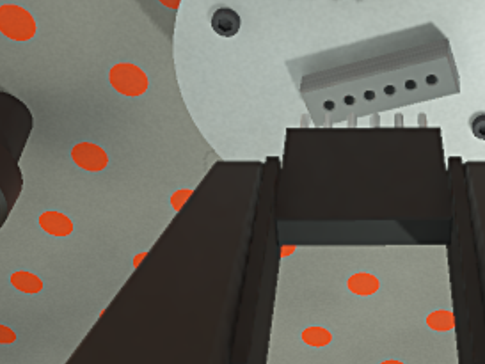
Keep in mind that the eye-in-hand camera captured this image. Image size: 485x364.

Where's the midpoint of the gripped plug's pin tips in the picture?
(363, 116)

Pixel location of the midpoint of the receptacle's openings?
(379, 93)

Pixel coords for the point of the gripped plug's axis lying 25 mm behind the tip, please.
(363, 216)

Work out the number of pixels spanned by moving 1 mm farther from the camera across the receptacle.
5.2

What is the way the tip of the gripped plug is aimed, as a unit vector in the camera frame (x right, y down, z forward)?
[-0.01, -0.61, 0.79]

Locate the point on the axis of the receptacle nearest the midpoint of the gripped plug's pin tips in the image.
(376, 136)

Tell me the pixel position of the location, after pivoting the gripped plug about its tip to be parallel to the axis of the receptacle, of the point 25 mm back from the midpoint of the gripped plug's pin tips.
(354, 226)

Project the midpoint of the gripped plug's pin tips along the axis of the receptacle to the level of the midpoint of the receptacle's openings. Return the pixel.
(367, 74)

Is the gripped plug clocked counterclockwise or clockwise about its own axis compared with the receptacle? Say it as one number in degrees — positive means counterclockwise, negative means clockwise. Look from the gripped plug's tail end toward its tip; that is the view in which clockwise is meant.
-18

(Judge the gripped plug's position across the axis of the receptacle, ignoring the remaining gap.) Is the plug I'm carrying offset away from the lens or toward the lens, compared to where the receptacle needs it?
It's offset toward the lens.

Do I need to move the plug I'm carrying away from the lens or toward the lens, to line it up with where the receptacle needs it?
I need to move it away from the lens.

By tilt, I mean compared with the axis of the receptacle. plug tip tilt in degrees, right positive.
-3

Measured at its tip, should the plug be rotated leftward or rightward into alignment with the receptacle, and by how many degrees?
Rightward, 3°

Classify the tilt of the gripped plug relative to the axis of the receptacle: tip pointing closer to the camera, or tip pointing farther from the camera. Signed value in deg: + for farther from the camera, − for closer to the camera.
+4

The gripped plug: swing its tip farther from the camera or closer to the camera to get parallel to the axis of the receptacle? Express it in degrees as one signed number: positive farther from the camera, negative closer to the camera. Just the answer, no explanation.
-4
